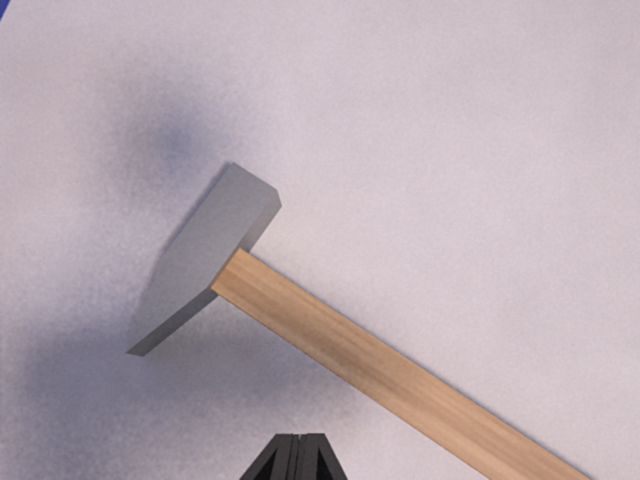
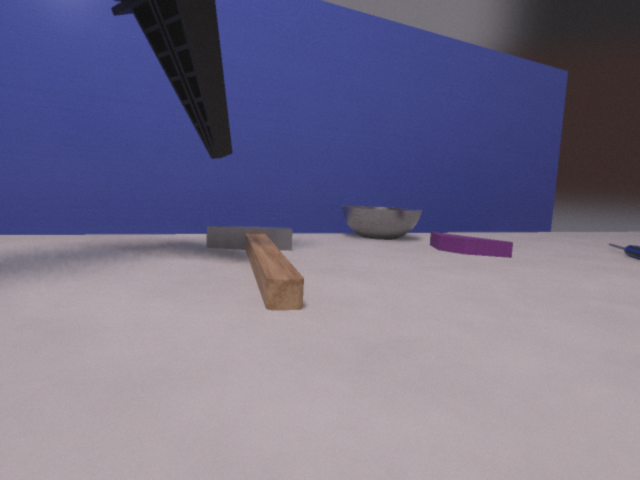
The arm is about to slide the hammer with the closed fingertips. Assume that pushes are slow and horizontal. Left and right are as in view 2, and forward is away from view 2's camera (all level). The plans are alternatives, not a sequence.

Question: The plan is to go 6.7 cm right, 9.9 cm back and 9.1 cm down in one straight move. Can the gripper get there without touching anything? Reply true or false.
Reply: false

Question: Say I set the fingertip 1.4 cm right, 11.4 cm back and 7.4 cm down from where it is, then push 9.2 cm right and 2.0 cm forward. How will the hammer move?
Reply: It slides, and turns counterclockwise by about 20° (seen from above).

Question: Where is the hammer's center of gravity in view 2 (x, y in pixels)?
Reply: [258, 240]

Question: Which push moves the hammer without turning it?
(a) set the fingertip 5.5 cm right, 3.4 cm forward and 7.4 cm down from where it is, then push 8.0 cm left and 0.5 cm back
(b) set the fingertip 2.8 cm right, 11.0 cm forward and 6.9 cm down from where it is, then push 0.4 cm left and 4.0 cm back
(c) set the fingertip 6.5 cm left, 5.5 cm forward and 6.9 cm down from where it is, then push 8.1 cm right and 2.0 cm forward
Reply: (b)

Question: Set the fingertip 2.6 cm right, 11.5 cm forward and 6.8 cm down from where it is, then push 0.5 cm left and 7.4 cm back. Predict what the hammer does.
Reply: It slides along with almost no turn.

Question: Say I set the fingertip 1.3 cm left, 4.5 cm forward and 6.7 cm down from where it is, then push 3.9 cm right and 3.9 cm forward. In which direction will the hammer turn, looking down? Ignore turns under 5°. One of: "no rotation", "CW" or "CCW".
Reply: CW
